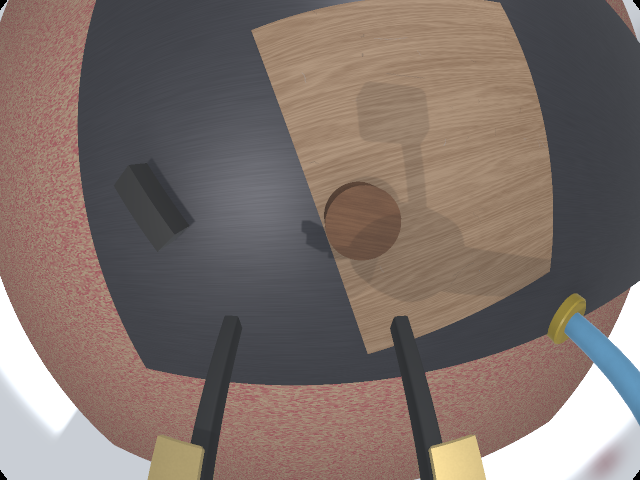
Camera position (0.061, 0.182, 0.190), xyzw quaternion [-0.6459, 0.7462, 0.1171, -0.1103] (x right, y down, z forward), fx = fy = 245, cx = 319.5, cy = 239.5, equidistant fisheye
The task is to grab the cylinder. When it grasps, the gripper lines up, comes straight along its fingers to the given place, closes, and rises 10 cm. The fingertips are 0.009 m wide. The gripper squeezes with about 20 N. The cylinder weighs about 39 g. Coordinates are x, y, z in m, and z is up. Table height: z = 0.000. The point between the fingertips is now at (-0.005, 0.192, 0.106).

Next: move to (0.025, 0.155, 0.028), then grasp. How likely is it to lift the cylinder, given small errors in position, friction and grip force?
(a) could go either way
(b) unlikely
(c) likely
a
